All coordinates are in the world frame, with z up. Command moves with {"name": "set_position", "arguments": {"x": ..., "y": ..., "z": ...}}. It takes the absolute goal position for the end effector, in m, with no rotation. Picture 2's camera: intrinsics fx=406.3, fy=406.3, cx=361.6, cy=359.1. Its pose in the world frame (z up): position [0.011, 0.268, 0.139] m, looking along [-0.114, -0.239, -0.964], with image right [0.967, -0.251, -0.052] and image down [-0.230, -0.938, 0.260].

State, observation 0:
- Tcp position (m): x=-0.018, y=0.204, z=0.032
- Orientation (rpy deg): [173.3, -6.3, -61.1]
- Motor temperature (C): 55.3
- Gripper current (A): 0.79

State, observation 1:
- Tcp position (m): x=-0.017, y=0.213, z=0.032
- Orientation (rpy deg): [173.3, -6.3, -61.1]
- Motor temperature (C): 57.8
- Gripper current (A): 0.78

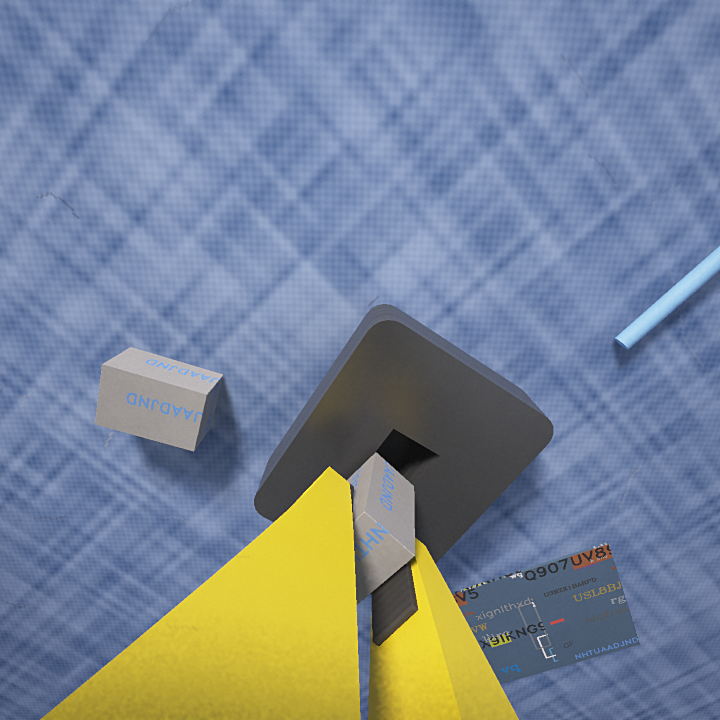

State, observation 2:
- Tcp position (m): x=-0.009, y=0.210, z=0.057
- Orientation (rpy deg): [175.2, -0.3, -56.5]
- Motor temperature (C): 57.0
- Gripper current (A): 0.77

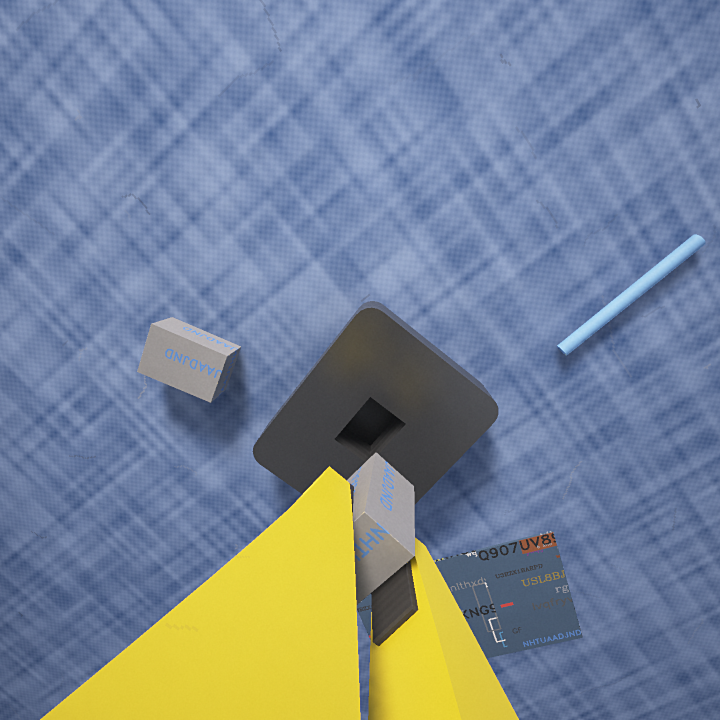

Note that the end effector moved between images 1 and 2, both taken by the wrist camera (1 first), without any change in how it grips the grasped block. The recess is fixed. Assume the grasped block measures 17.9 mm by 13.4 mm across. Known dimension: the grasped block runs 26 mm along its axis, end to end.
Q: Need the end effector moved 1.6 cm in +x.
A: {"name": "set_position", "arguments": {"x": 0.007, "y": 0.210, "z": 0.057}}

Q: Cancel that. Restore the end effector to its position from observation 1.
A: {"name": "set_position", "arguments": {"x": -0.017, "y": 0.213, "z": 0.032}}

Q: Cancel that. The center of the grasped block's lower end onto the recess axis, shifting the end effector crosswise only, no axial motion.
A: {"name": "set_position", "arguments": {"x": -0.010, "y": 0.214, "z": 0.057}}
